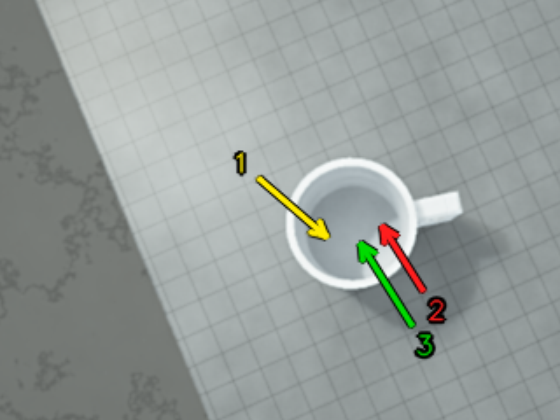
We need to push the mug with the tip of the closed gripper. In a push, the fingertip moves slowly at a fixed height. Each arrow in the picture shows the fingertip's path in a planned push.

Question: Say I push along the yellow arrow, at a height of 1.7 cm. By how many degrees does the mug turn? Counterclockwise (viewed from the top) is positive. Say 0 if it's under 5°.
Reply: 16
